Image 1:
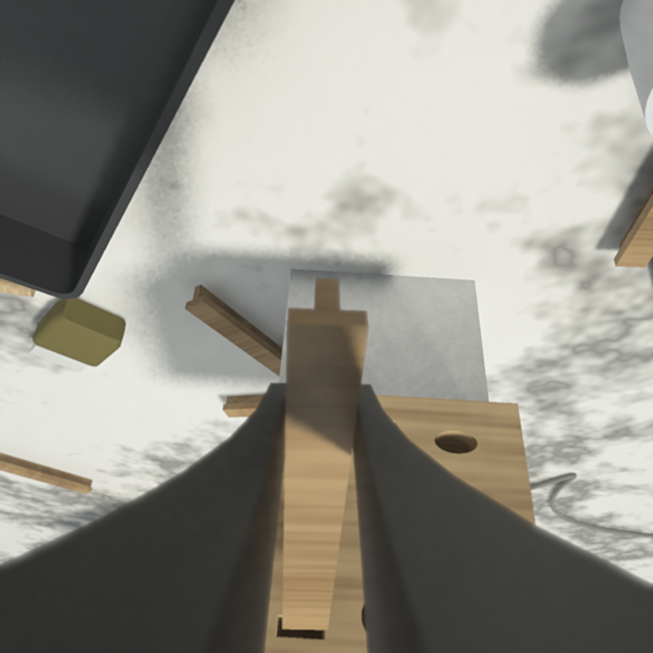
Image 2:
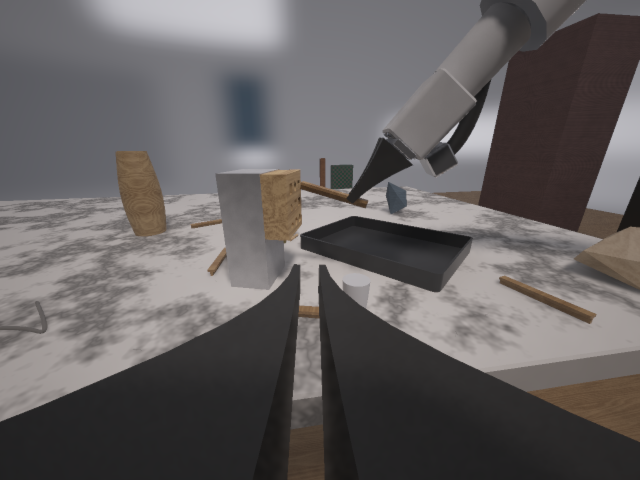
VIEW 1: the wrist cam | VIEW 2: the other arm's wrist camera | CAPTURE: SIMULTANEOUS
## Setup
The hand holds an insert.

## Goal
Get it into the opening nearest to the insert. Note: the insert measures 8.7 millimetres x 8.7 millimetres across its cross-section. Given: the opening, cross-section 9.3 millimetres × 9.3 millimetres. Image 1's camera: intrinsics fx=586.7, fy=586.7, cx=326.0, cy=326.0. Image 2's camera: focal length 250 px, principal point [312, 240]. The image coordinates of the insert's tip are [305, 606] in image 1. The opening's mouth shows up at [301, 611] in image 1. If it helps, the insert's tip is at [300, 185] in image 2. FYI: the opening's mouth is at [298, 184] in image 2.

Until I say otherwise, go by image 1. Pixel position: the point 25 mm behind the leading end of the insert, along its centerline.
[310, 540]
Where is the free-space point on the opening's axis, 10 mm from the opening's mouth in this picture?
[301, 603]
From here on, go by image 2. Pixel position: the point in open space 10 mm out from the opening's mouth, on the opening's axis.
[307, 184]
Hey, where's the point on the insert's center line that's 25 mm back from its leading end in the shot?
[322, 191]
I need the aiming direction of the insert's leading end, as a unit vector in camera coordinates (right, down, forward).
[-0.95, -0.30, 0.09]
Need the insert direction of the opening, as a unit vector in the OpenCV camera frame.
[-0.98, -0.05, 0.18]
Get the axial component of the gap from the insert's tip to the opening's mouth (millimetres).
2.7 mm
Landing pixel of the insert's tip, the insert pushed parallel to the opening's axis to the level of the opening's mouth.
[298, 185]
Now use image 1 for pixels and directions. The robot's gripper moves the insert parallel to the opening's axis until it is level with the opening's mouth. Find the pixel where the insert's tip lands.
[305, 609]
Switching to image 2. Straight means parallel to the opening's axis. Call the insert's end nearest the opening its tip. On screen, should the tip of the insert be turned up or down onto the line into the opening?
down
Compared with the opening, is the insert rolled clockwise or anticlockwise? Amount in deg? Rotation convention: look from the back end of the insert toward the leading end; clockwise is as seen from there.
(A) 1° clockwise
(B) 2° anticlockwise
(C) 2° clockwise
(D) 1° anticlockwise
B
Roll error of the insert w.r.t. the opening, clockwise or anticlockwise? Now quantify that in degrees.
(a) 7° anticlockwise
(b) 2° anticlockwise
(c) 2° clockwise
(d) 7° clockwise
b
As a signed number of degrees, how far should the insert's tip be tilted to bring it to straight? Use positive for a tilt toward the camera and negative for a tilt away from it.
-2°
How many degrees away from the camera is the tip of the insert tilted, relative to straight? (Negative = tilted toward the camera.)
-2°
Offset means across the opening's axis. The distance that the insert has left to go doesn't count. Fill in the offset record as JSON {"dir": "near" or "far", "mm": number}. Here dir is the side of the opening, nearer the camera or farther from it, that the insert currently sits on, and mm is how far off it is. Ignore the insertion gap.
{"dir": "near", "mm": 0.6}
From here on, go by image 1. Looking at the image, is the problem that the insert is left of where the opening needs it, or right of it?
It's right of it.
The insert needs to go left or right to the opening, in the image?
Left
